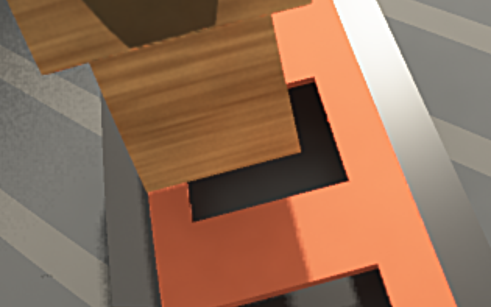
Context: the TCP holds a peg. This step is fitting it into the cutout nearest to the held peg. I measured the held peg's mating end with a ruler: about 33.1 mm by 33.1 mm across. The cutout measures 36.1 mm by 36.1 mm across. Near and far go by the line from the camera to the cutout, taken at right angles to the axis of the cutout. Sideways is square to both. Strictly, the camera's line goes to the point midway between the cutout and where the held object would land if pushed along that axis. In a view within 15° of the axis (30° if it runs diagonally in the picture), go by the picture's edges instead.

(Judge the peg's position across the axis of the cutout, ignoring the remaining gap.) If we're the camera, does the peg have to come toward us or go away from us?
away from us

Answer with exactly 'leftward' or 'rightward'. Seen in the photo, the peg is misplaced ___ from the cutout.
leftward
